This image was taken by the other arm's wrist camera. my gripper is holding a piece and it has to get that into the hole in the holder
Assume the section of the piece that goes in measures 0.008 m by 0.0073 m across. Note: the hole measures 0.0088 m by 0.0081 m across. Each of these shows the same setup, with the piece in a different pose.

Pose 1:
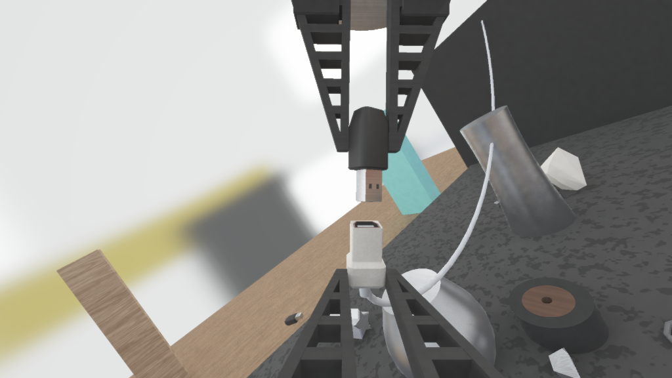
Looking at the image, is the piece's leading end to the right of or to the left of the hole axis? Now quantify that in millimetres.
right, 0.5 mm

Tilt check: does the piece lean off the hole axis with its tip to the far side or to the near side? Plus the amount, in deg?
near side, 7.5 degrees

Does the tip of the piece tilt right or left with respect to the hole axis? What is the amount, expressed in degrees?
right, 0.2 degrees
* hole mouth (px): (365, 224)

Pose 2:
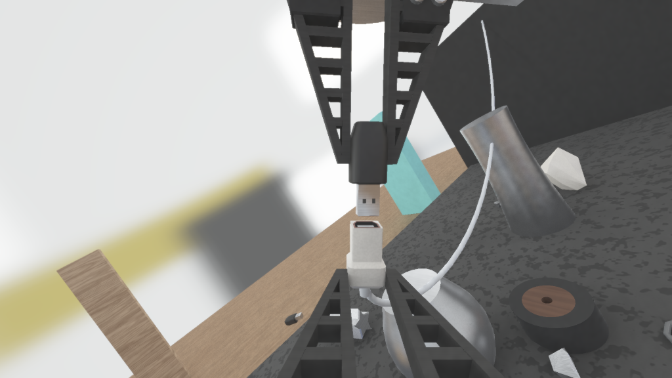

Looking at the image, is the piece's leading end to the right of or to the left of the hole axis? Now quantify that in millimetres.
right, 0.2 mm

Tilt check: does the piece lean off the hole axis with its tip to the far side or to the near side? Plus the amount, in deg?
near side, 2.2 degrees

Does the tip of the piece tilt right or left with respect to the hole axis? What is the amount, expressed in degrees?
left, 0.1 degrees
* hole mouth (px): (365, 224)

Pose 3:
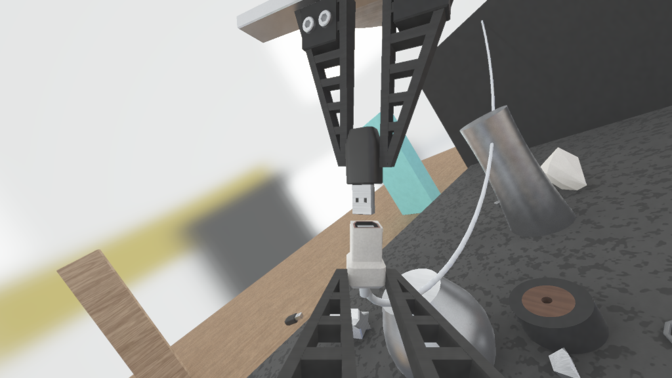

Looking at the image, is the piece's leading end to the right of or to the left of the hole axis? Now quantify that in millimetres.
left, 0.3 mm

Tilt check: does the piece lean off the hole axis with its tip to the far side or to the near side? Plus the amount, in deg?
near side, 6.4 degrees

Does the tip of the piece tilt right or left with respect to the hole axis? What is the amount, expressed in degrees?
right, 2.0 degrees
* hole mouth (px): (365, 224)

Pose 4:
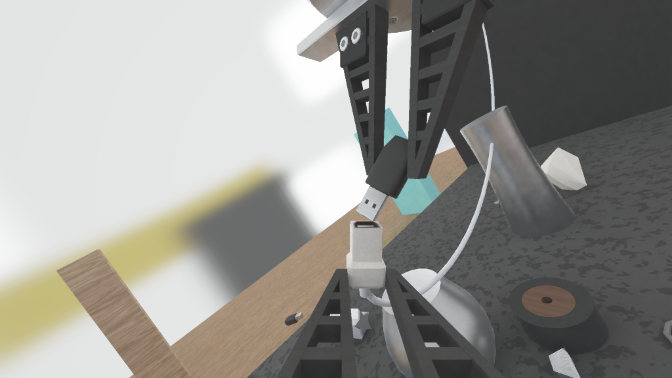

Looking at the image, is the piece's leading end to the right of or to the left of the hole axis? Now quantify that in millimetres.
right, 0.2 mm

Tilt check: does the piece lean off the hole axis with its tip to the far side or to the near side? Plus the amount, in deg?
near side, 5.5 degrees

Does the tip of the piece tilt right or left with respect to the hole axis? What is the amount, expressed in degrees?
left, 27.2 degrees
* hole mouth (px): (365, 224)

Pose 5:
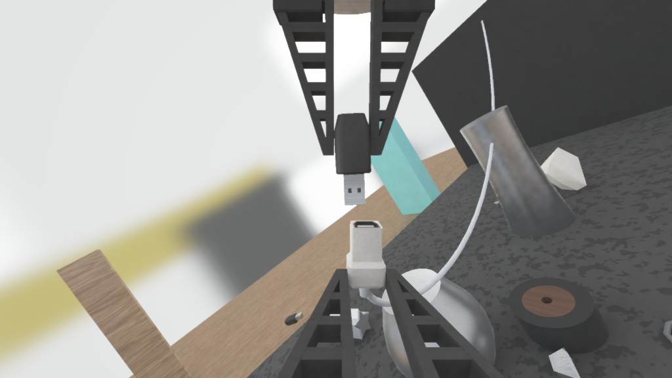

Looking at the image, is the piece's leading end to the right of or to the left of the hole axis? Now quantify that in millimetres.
left, 4.6 mm

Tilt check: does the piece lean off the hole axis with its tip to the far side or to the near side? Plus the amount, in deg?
near side, 1.6 degrees

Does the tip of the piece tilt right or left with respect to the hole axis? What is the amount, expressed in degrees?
right, 2.8 degrees
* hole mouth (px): (365, 224)
